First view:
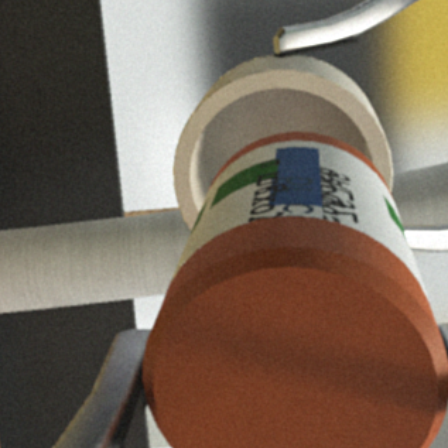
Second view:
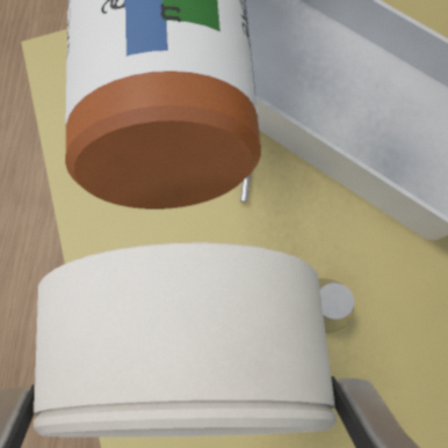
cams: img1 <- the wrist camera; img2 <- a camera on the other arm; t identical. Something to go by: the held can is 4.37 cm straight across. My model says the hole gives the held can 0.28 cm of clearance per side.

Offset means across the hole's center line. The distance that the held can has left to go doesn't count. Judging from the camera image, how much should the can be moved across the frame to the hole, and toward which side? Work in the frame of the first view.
4.8 mm toward the left
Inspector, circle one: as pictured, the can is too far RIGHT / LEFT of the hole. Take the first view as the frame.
Right
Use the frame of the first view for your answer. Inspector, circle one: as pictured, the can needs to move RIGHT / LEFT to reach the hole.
Left
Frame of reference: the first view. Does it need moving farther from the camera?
No.
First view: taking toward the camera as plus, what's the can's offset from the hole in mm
-1.1 mm
